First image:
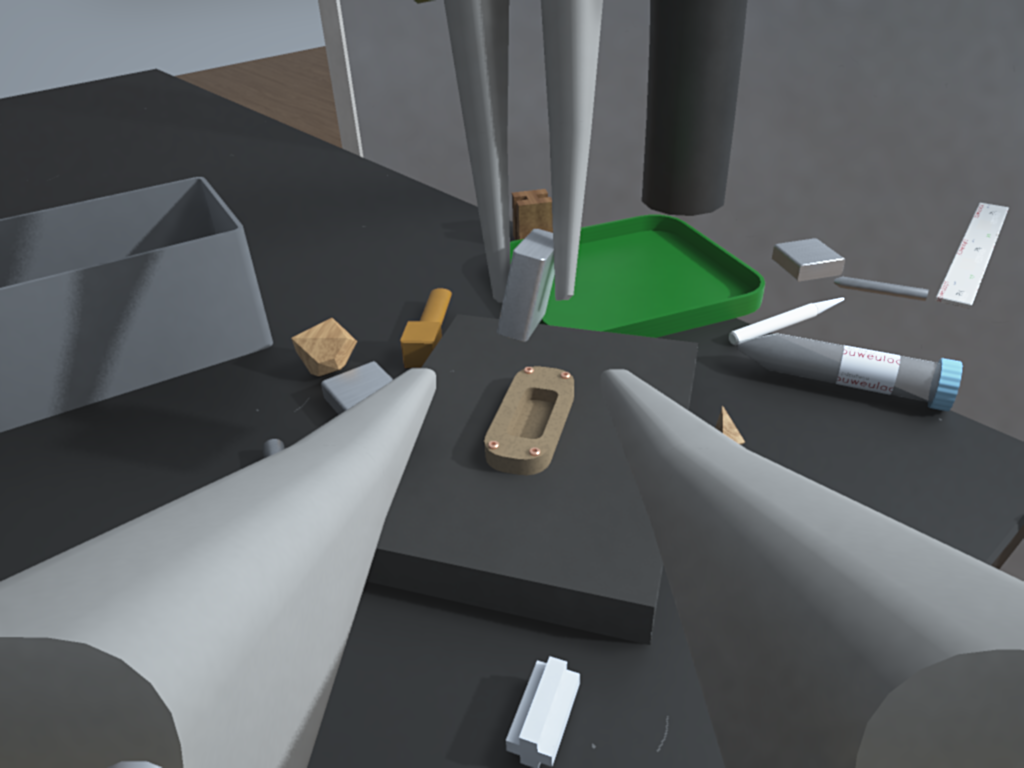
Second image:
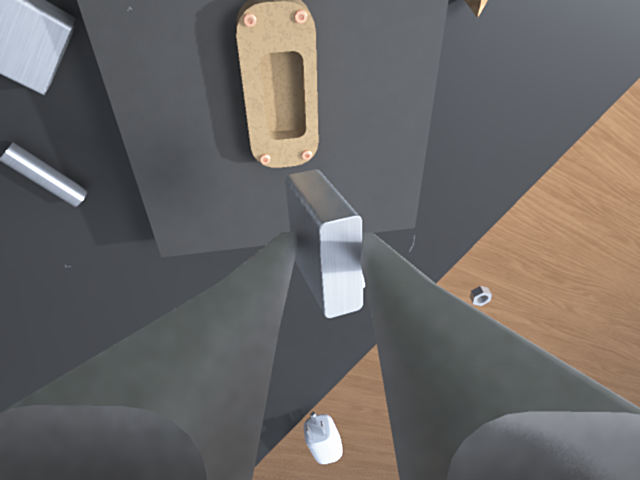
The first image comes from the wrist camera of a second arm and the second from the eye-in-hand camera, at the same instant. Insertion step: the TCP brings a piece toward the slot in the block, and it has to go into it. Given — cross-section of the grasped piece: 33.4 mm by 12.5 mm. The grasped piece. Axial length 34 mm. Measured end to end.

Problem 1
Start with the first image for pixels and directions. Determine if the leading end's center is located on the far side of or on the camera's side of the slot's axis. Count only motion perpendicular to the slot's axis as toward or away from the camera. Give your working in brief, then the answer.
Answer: The first image: leading end at [521, 322], slot at [533, 412]
The second image: leading end at [306, 216], slot at [284, 98]
Let g be the gap along the axis, d the offset away from the first image's camera, and s the offset to the right in the first image
s ≈ -3.9 mm
In the first image it looks 36.1 mm out along the axis: 0.79 g + 0.62 d = 36.1
In the second image it looks 39.4 mm out along the axis: 0.43 g - 0.89 d - 0.13 s = 39.4
Solving: g = 58.0 mm, d = -15.7 mm
Answer: camera's side
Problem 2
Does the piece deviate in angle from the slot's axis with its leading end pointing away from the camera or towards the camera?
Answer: towards
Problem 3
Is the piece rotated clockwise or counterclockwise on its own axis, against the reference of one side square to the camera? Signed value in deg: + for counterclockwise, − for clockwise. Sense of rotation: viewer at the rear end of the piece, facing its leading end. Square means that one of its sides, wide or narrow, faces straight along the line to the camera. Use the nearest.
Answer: -10
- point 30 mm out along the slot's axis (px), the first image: [532, 358]
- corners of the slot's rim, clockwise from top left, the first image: [526, 386], [560, 391], [540, 440], [504, 434]
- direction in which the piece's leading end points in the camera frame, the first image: [-0.19, 0.86, 0.48]
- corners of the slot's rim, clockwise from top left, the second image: [259, 53], [303, 50], [306, 137], [268, 140]
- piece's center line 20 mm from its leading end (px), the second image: [326, 245]
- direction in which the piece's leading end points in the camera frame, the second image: [-0.33, -0.49, 0.81]
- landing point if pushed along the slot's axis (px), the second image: [288, 133]
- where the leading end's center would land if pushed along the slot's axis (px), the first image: [525, 433]
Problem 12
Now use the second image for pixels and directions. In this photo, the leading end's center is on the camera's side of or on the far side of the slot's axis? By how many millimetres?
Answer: 16.1 mm to the far side
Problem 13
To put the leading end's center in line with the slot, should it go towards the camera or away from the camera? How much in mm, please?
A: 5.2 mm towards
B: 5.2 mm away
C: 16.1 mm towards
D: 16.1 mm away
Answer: C
